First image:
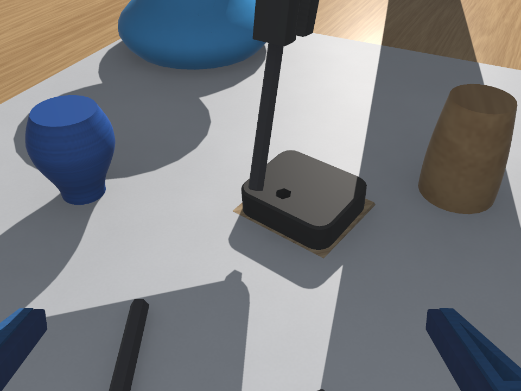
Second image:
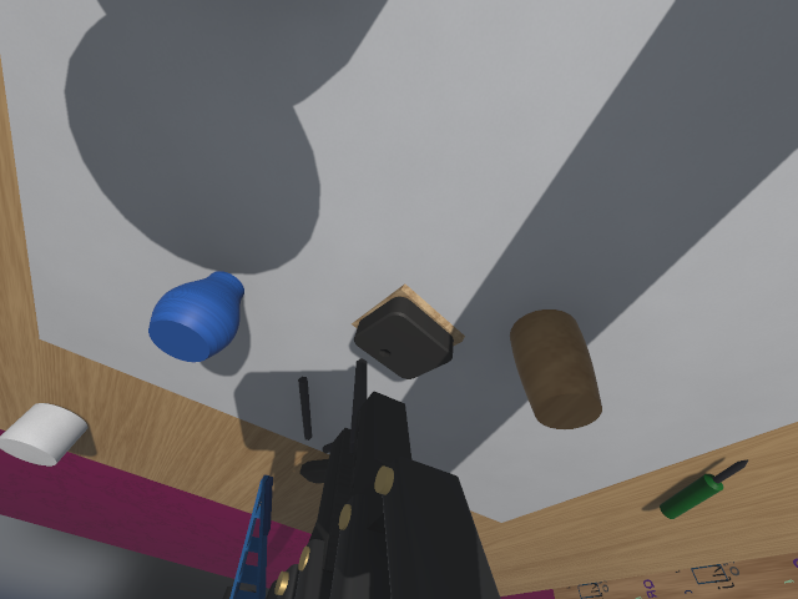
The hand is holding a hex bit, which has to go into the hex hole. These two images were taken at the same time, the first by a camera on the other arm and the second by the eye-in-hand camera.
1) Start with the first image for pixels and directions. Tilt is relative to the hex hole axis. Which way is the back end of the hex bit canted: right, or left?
It's canted right.
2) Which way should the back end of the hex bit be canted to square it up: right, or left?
It should be canted left.
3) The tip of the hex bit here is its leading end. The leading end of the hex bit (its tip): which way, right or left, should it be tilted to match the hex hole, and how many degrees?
Right, 10.0°
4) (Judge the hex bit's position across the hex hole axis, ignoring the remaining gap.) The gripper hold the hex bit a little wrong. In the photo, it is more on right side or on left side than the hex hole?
Left side
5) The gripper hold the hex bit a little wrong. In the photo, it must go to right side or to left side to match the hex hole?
Right side
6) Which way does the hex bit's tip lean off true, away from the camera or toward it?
Toward
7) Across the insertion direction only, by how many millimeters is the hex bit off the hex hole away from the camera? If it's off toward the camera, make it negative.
-3.8 mm
